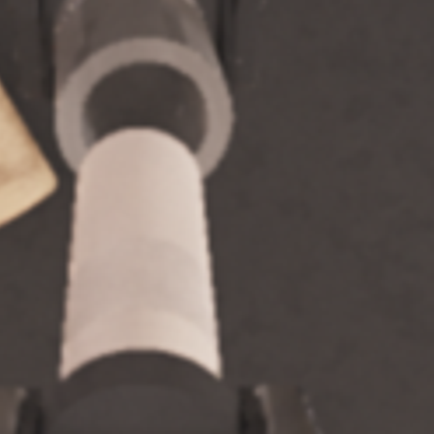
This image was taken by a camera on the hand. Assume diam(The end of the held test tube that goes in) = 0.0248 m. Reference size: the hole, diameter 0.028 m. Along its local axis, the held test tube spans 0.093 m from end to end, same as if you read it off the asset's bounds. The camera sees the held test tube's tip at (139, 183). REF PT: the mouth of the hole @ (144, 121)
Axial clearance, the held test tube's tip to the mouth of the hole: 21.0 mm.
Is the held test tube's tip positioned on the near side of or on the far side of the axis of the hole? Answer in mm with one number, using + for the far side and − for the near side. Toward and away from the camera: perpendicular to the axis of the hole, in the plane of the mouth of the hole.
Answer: 4

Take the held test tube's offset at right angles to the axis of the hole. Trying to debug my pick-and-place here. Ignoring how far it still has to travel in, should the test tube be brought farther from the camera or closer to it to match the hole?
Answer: Closer

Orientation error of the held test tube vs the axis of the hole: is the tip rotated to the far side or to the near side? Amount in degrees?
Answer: 1° to the far side

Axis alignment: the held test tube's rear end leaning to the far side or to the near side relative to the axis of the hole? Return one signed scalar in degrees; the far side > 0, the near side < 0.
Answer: -1

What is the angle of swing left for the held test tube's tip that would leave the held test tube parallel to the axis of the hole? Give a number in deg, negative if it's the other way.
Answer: 4

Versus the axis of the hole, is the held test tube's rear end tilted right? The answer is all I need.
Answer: no
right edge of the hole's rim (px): (208, 111)
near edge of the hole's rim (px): (135, 61)
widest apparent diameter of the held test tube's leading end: 109 px
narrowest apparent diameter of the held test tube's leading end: 98 px
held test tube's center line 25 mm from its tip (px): (139, 241)
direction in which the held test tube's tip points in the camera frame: [-0.08, -0.46, 0.88]
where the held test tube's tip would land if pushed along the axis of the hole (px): (132, 140)
